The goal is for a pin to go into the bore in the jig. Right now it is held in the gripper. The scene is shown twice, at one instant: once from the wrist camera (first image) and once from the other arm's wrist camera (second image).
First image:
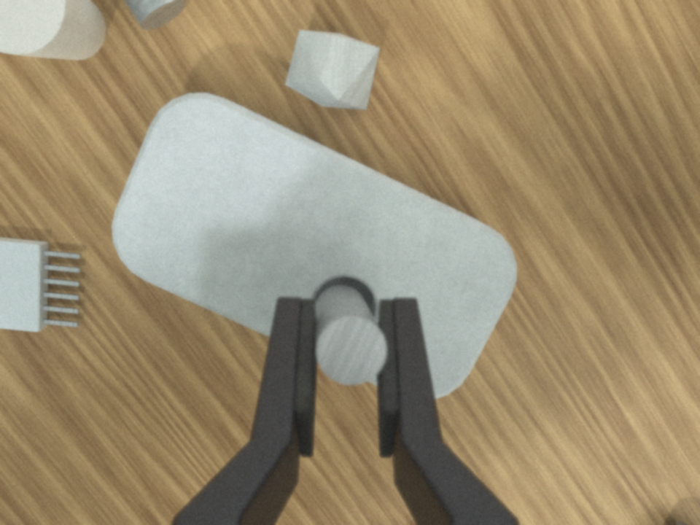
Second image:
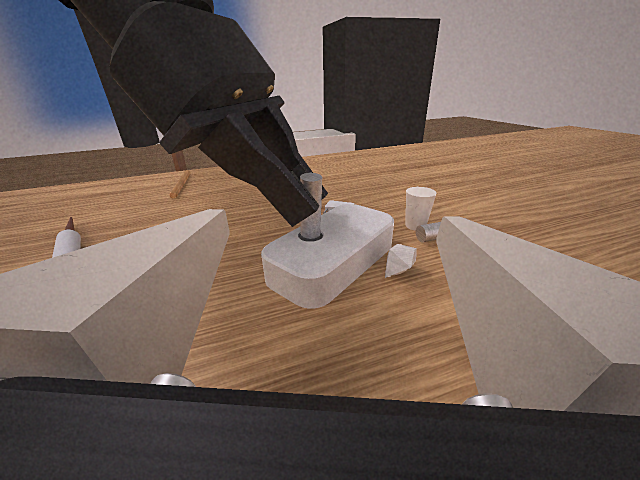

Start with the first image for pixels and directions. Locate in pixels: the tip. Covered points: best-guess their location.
[340, 311]
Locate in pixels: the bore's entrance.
[344, 308]
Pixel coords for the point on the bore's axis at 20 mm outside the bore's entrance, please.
[343, 334]
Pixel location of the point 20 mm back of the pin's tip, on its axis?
[346, 331]
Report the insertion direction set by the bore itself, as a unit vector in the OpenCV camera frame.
[0.00, -0.18, 0.98]
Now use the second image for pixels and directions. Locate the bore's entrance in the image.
[310, 234]
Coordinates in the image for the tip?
[310, 233]
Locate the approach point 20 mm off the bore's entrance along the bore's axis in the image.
[309, 203]
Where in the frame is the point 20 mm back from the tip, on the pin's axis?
[310, 202]
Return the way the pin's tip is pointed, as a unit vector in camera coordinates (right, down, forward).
[-0.02, 0.84, 0.55]
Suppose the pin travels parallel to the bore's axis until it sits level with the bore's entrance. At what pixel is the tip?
[310, 234]
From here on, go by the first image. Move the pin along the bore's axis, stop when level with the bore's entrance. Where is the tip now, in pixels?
[340, 310]
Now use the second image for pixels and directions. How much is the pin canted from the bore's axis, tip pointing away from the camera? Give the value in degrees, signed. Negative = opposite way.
5
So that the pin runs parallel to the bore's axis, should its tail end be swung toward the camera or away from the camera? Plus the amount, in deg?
away, 5°
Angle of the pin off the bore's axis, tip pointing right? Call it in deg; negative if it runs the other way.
-3
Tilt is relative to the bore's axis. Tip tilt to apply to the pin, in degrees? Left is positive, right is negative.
-3°
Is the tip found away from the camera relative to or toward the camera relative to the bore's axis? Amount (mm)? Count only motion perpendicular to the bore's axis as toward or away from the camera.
away, 0.9 mm
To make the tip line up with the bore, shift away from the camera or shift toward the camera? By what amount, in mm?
toward, 0.9 mm
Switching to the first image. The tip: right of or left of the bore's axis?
left
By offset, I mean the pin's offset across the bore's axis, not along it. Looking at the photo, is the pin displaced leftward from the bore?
Yes
